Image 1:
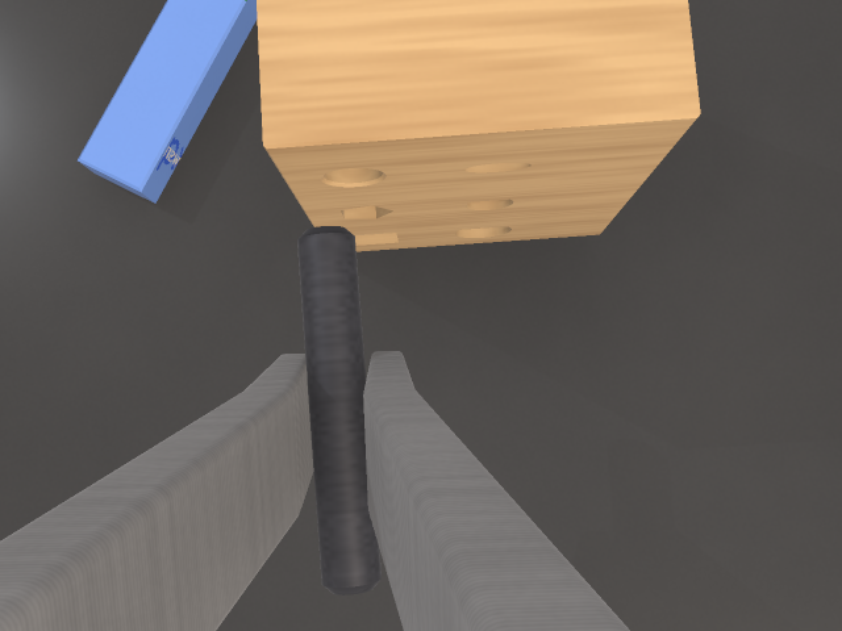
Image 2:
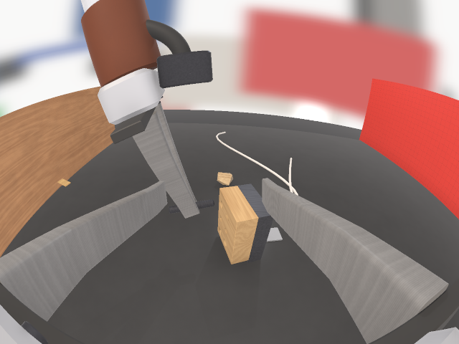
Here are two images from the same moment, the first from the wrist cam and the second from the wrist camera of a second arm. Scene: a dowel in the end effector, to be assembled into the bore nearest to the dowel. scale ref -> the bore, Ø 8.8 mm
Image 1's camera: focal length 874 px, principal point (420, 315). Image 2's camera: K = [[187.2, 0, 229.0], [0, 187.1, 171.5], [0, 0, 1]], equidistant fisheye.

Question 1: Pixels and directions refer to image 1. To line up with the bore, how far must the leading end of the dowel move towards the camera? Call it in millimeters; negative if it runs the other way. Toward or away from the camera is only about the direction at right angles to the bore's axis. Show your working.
Image 1: leading end at (325, 230), bore at (353, 177)
Image 2: leading end at (213, 202), bore at (221, 204)
Let g be the gap along the axis, d the offset away from image 1's camera, and s the offset to the right in image 1
s ≈ -4.6 mm
In image 1 it looks 7.4 mm out along the axis: 0.96 g + 0.28 d + 0.01 s = 7.4
In image 2 it looks -3.8 mm across the axis (down is positive): 0.69 d + 0.72 s = -3.8
Solving: g = 8.0 mm, d = -0.7 mm
Answer: -0.7

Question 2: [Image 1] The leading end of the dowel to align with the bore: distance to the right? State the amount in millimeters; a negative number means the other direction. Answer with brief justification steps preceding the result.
Leading end at (325, 230), bore at (353, 177)
Gap along the axis ≈ 7.9 mm
Pushed straight in, it lands at (322, 177)
Its miss has a component of 30.9 px to the left
Scale that way ≈ 6.72 px/mm
Offset = 30.9 / 6.72 = 4.6 mm
Answer: +4.6

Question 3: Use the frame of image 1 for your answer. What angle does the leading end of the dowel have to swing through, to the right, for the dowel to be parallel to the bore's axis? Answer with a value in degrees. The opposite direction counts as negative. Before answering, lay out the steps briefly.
Leading end at (325, 230)
50 mm back along its center line: (351, 575)
If it were straight, that would be at (344, 577)
The difference has a component of 6.9 px to the right
At about 7.11 px/mm, that's 6.9 / 7.11 = 1.0 mm
Its back end leans asin(1.0 / 50) = 1° that way, so its leading end points to the left
Answer: +1

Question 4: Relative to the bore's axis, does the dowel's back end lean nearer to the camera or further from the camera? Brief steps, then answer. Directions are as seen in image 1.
If it were straight, the dowel would be seen about 77° from end-on
It's seen about 79° from end-on
Its back end leans 79 - 77 = 2° further from the camera, so its leading end points nearer to the camera
Answer: further

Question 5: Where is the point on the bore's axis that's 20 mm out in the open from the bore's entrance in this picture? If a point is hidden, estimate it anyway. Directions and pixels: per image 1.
(361, 309)

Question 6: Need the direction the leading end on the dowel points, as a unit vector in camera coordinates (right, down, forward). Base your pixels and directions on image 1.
[-0.08, -0.99, 0.09]

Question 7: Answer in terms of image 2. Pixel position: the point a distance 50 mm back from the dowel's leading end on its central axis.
(170, 209)

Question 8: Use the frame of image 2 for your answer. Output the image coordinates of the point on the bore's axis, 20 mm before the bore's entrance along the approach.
(204, 207)

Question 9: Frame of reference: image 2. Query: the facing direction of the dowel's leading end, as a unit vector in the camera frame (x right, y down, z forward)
[0.94, -0.13, 0.31]

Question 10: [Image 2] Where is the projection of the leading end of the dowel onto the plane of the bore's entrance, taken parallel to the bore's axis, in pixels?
(220, 201)
